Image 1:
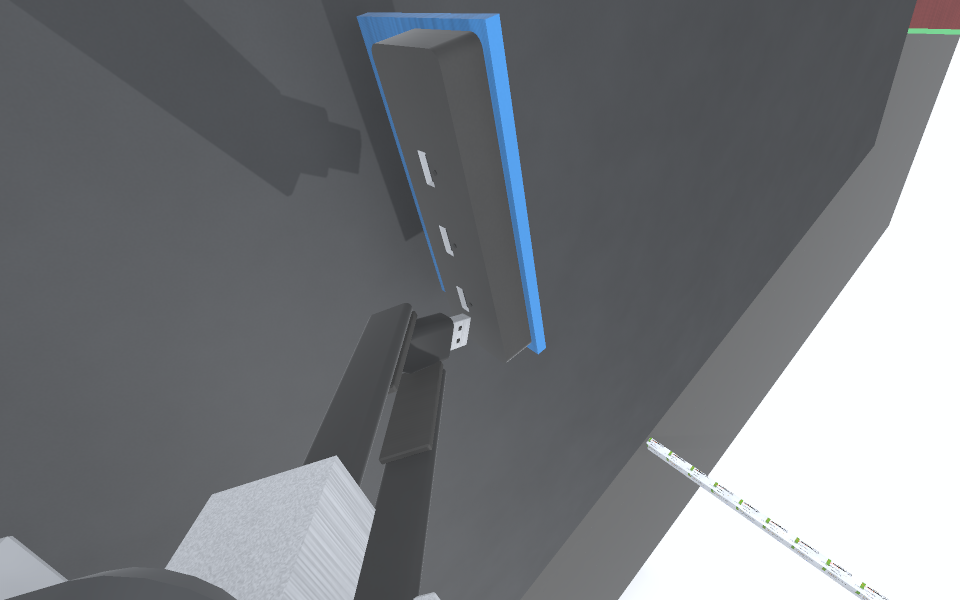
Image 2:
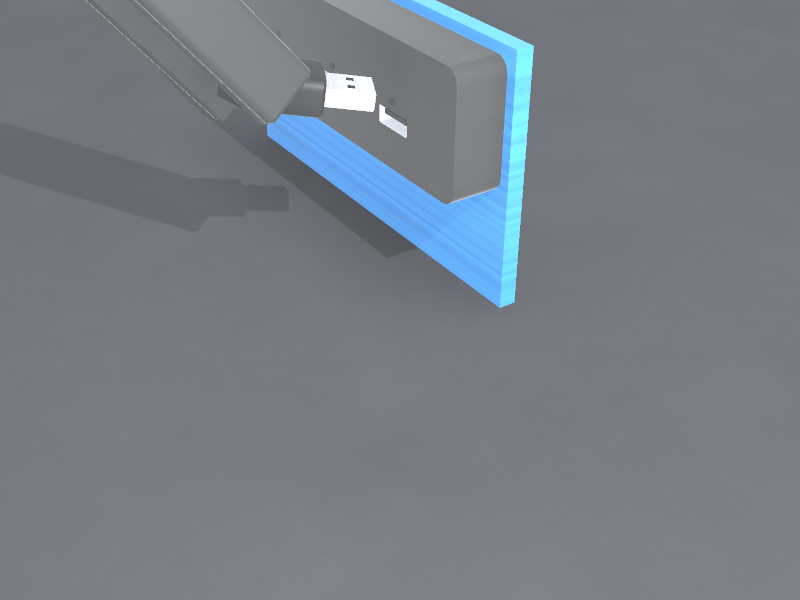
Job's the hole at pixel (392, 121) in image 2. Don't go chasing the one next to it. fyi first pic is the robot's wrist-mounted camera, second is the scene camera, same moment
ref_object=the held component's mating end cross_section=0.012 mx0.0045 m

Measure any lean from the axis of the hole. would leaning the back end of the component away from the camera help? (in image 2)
no

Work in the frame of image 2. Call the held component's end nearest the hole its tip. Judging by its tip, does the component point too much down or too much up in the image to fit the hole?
down

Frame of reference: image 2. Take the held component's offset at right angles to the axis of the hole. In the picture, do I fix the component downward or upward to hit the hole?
Fix it downward in the picture.

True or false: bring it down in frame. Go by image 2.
True

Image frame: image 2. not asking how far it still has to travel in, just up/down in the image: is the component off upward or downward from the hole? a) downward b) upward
b

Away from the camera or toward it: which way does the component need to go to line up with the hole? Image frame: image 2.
away

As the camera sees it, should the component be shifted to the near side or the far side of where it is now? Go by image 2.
the far side
